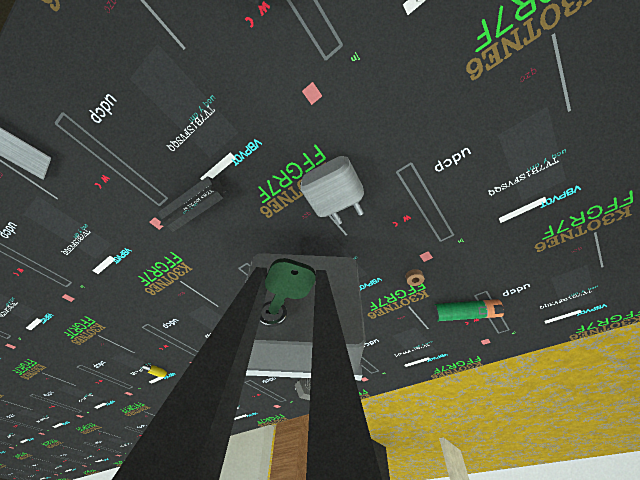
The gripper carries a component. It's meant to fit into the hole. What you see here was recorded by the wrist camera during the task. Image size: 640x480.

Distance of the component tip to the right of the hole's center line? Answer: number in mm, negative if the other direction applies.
1
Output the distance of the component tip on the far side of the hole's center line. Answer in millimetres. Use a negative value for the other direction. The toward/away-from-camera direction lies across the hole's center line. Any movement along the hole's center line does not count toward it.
-4
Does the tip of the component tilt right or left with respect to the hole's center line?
Left
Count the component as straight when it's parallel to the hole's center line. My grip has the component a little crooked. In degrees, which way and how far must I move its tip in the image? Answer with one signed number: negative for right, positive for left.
-20°
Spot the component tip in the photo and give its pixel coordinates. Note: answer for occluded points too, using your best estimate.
(273, 313)
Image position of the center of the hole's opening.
(272, 312)
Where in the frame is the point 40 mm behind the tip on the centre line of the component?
(295, 269)
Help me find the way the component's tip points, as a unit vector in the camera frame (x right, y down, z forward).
[-0.39, 0.73, 0.57]
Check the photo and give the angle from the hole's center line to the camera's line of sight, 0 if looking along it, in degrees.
38°
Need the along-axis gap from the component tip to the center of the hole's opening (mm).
4 mm
